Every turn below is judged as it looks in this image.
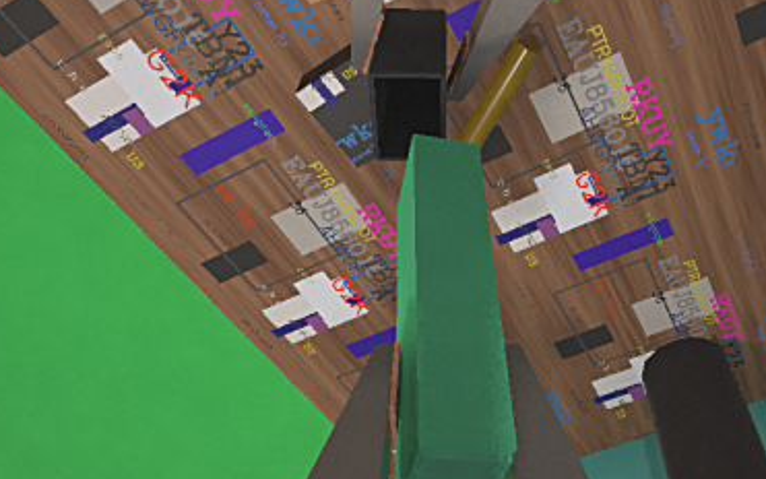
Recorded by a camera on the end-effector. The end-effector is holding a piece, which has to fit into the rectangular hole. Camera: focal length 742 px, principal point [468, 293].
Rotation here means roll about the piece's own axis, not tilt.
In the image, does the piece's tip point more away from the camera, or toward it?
Away
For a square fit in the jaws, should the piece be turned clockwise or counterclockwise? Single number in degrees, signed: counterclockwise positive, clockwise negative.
12
